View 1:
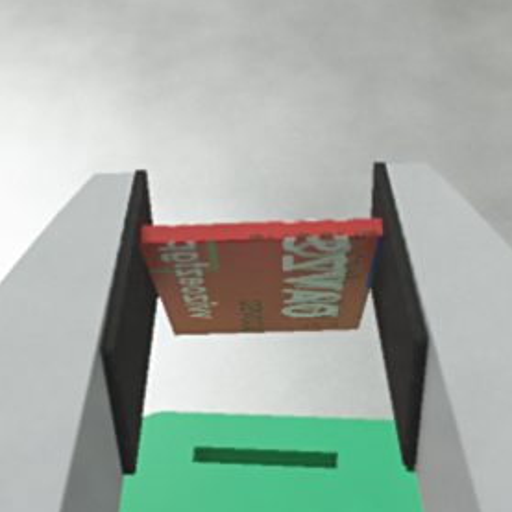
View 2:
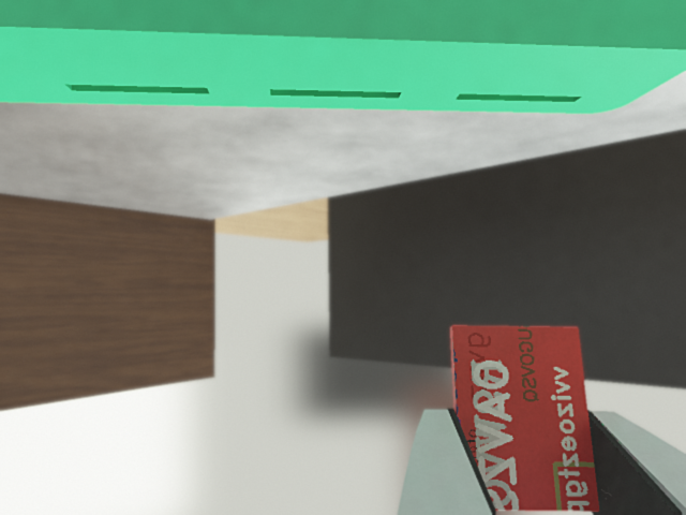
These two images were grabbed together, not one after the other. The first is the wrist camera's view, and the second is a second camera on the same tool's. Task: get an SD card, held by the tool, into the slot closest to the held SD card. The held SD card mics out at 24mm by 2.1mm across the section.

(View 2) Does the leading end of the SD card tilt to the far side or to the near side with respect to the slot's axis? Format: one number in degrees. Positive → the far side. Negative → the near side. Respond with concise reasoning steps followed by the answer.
If it were straight, the SD card would be seen about 94° from end-on
It's seen about 83° from end-on
Its back end leans 94 - 83 = 11° to the near side, so its leading end points to the far side
=> 11
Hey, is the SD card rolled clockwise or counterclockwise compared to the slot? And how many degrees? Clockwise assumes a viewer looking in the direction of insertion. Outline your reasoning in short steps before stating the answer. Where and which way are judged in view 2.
Across its leading end, its midline runs from (451, 325) to (575, 327)
Matched to the slot, that would run from (452, 325) to (573, 328)
So it's rolled about 5° counterclockwise
=> 5° counterclockwise
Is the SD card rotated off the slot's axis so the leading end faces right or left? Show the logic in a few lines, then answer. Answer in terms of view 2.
Leading end at (513, 326)
30 mm back along its center line: (527, 497)
If it were straight, that would be at (520, 487)
The difference has a component of 6.9 px right
At about 5.89 px/mm, that's 6.9 / 5.89 = 1.2 mm
Its back end leans asin(1.2 / 30) = 2° that way, so its leading end points left
=> Left
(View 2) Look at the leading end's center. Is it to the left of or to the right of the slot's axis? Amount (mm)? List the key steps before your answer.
Leading end at (513, 326), slot at (518, 98)
Gap along the axis ≈ 44.5 mm
Pushed straight in, it lands at (503, 101)
Its miss has a component of 14.9 px left
Scale that way ≈ 5.39 px/mm
Offset = 14.9 / 5.39 = 2.8 mm
=> 2.8 mm left
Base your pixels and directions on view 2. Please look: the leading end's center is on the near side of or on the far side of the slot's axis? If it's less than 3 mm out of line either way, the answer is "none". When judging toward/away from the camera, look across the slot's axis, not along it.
none
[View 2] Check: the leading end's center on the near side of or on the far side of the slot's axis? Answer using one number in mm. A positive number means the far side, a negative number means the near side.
0.6
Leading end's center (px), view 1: (266, 325)
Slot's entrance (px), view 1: (264, 457)
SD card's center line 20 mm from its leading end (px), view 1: (263, 272)
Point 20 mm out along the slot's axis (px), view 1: (258, 411)
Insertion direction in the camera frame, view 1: [0.05, 0.64, 0.77]
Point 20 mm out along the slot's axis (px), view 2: (523, 198)
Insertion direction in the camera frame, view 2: [-0.02, -1.00, 0.08]
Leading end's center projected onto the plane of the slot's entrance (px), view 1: (278, 448)
